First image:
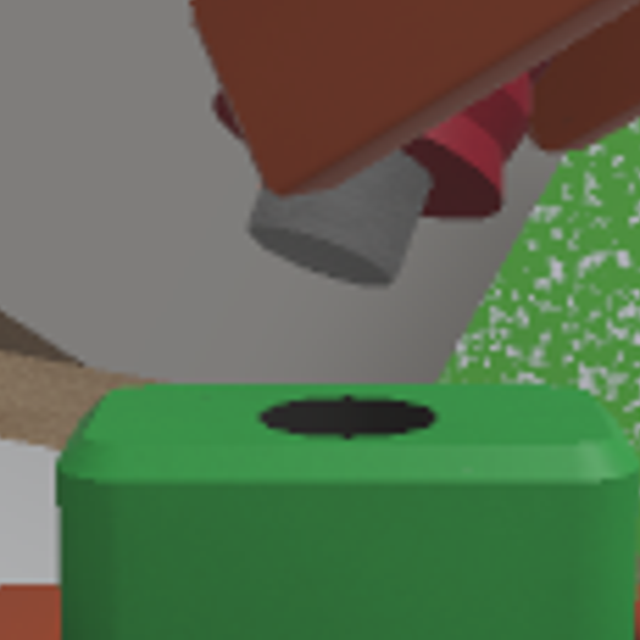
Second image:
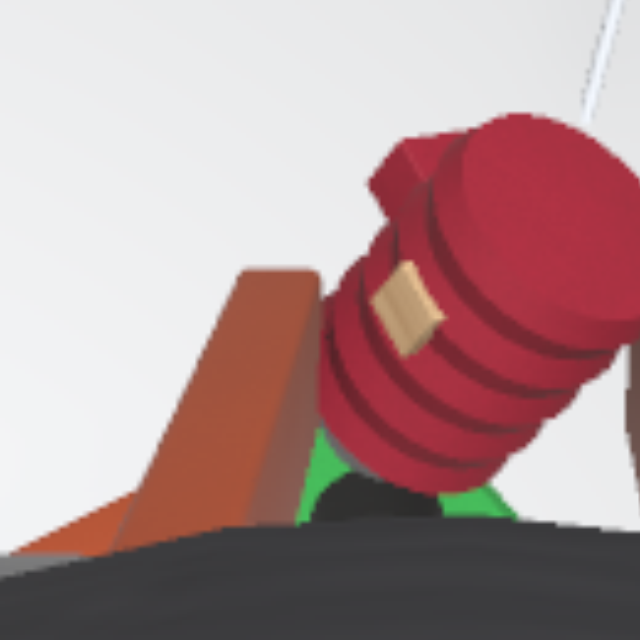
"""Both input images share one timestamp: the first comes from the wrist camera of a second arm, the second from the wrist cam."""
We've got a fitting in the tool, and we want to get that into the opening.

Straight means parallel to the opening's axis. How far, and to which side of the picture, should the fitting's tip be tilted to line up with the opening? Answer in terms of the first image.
20° to the right
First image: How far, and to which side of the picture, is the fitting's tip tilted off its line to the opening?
20° to the left
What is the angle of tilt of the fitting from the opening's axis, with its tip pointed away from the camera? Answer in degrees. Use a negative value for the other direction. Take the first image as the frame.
-23
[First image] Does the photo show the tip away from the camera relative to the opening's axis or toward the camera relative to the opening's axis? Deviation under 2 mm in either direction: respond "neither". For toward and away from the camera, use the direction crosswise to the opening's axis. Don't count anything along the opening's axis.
neither
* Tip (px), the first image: (320, 256)
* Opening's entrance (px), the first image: (348, 416)
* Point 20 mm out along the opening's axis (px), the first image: (348, 187)
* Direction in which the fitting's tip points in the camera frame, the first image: [-0.33, 0.93, -0.17]
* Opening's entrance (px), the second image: (377, 521)
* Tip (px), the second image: (371, 427)
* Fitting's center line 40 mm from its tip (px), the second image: (560, 223)
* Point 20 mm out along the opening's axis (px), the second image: (373, 410)
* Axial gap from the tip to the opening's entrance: 13.9 mm
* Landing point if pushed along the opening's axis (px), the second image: (374, 502)
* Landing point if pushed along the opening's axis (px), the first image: (320, 413)
